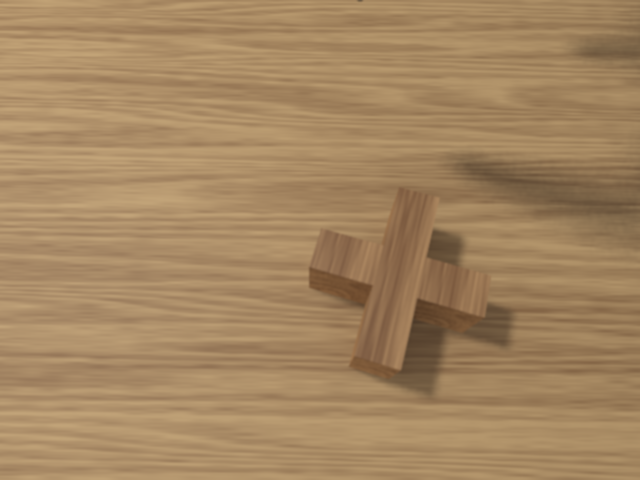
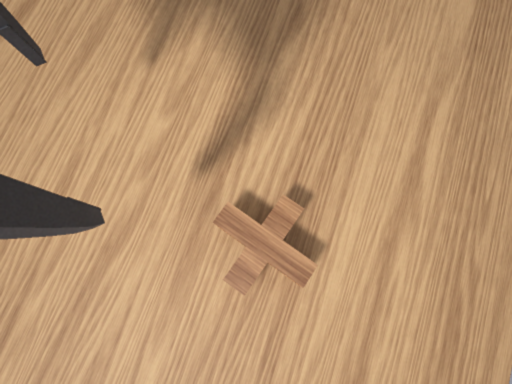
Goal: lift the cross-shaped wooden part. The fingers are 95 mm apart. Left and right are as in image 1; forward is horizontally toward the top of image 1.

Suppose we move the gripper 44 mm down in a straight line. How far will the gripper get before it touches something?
All the way
